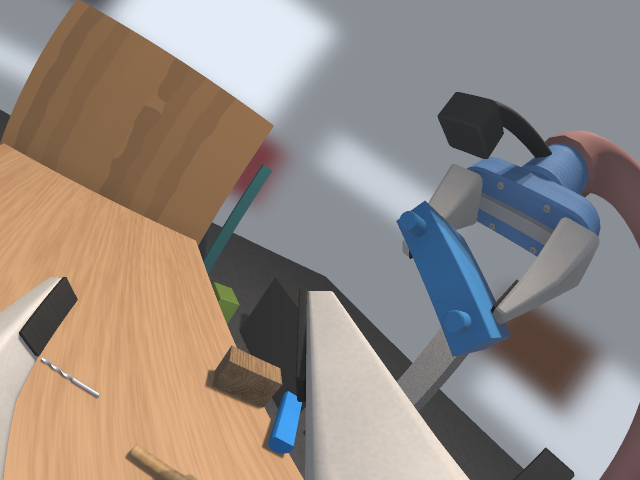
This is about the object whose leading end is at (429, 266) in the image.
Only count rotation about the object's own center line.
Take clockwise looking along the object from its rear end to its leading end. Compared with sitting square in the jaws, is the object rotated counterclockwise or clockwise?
Counterclockwise
